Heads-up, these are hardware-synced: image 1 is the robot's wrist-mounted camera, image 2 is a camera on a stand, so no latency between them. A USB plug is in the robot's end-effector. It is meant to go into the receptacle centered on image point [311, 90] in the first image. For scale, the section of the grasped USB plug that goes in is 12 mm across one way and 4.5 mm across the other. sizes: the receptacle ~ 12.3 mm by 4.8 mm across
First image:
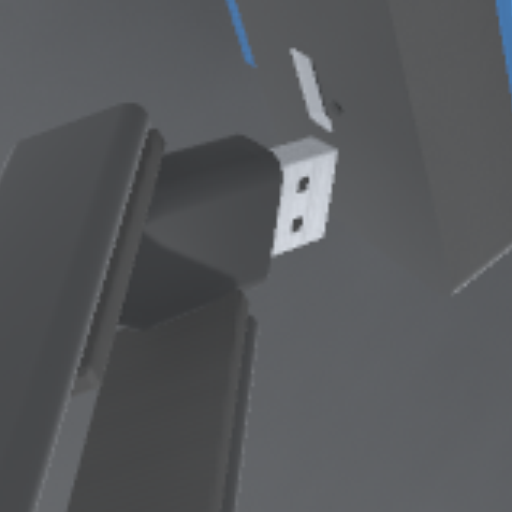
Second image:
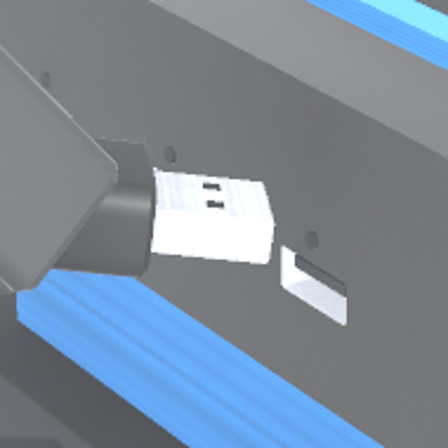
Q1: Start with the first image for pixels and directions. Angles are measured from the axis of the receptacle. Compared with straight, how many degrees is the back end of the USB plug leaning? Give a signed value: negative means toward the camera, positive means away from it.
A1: -26°
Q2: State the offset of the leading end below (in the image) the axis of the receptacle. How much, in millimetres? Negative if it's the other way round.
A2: +10
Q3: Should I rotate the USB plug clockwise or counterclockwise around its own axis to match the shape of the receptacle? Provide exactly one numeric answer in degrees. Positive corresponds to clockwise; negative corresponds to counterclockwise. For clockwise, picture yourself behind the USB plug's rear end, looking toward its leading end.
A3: 0
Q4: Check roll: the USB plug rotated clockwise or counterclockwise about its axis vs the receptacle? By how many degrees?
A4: 0°
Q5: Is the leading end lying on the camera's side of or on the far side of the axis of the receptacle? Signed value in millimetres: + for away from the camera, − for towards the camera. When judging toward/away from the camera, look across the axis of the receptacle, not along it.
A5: -5
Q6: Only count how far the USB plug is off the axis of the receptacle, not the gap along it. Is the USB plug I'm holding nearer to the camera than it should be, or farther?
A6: It's nearer than it should be.
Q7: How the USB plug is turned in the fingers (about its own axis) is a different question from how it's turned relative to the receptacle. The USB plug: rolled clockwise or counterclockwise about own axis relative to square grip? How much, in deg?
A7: Clockwise, 21°
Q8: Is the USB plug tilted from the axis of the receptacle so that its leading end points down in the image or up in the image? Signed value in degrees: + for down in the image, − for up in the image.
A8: +13
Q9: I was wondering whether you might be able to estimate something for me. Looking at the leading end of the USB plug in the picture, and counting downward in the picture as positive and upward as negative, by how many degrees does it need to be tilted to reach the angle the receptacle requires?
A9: -13°
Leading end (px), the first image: (318, 186)
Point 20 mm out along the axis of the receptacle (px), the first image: (186, 177)
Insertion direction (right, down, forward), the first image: [0.75, -0.53, 0.40]
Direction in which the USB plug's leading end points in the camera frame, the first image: [0.65, -0.18, 0.74]
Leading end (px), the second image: (266, 222)
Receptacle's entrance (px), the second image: (313, 285)
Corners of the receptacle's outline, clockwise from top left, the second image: (281, 245), (346, 284), (346, 327), (281, 286)
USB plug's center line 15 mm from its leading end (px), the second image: (118, 207)
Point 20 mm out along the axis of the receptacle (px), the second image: (150, 329)
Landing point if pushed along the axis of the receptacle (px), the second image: (336, 205)
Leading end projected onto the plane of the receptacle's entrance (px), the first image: (370, 148)
